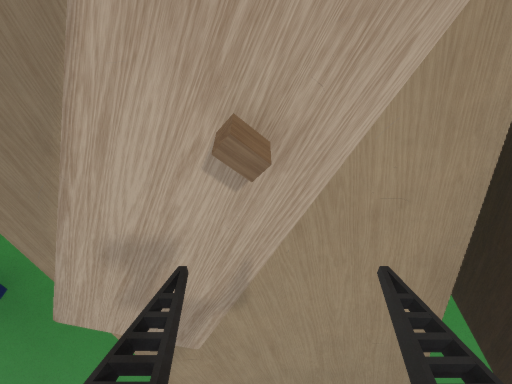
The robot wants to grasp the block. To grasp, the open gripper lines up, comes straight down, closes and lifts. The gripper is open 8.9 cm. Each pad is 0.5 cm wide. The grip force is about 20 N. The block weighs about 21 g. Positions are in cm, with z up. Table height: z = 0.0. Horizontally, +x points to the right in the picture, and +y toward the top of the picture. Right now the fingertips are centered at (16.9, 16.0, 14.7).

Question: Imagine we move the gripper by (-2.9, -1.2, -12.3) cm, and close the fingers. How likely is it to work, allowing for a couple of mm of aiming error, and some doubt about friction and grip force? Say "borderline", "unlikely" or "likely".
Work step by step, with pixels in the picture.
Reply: Open fingertips: (181, 150) and (291, 149)
Their height above the table: 2.4 cm
Way in: clear.
The fingers overlap it by 1.1 cm from their tips.
Width at the pads: 4.0 cm
Once gripped, the pads press on it about 10° from head-on.
Weight: about 21 g
Center of mass: (242, 147), 0.3 cm horizontally from the middle of where it's gripped
The pads can hold that.
Answer: likely

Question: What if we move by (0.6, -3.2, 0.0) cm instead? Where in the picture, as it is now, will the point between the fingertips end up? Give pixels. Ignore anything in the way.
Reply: (290, 305)
